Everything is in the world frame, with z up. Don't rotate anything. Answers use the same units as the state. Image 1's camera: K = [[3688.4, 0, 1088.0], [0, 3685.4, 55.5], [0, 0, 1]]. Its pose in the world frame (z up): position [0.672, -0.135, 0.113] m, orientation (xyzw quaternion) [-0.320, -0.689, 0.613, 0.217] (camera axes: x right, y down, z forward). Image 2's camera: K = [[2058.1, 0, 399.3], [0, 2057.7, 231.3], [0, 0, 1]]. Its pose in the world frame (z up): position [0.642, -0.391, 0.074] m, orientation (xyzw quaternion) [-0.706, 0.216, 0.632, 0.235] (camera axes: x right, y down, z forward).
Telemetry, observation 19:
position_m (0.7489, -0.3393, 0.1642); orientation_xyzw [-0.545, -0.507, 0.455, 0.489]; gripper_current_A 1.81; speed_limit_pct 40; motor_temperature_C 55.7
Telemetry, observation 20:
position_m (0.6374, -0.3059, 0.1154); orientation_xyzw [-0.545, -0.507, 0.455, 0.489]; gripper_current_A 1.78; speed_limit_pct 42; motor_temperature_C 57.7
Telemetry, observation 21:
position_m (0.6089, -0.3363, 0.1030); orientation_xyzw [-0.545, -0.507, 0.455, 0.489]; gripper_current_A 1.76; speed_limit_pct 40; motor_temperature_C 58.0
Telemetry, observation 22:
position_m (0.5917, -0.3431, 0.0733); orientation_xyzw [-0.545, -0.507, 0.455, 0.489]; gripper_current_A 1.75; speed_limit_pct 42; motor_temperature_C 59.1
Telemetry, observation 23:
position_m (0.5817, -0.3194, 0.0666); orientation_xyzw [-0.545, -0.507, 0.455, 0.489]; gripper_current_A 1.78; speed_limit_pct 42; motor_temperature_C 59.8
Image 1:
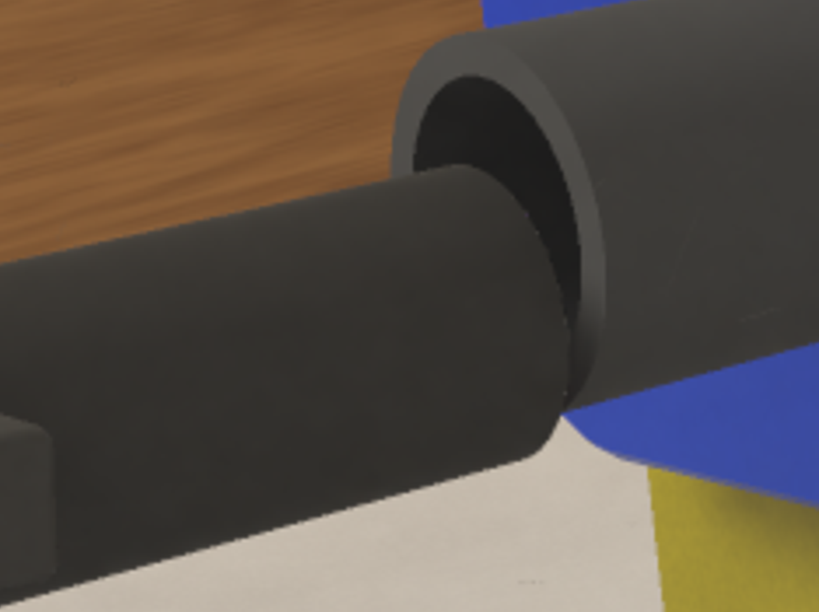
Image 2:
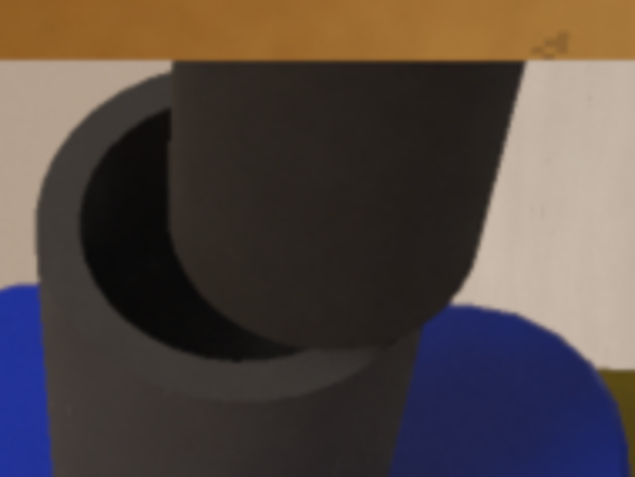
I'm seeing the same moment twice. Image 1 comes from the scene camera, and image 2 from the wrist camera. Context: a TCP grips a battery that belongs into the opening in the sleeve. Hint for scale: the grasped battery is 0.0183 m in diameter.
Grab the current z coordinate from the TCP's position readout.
0.0666 m
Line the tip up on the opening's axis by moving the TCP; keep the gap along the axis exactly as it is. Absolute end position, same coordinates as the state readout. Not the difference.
(0.5817, -0.3194, 0.0716)
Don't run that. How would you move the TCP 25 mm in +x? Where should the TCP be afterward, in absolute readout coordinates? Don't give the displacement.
(0.6067, -0.3194, 0.0666)
